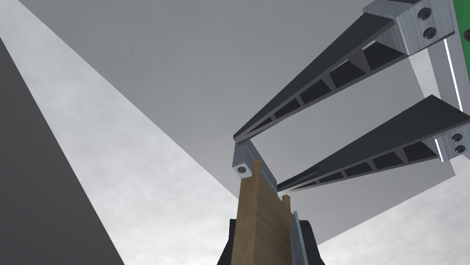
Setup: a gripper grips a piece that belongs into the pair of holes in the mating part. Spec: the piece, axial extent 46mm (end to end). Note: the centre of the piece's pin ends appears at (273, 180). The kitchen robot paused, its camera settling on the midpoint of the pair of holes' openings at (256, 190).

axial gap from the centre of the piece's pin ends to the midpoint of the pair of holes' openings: 3.4 mm
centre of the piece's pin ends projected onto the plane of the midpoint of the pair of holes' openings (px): (272, 175)

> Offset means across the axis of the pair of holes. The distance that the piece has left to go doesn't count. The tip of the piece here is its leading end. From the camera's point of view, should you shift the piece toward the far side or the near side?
The far side

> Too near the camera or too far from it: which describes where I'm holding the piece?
Too near the camera.

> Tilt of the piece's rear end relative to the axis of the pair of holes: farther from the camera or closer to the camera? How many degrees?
12° farther

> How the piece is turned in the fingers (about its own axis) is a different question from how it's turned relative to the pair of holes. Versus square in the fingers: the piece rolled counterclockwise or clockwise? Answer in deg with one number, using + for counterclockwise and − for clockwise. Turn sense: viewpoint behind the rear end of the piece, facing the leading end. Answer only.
+31

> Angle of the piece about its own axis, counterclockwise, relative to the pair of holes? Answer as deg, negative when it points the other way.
0

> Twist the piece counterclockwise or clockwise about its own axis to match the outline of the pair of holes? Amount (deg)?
0°

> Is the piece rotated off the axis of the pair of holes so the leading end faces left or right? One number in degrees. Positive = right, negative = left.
+3

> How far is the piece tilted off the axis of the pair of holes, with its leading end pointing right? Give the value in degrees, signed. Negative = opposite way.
+3
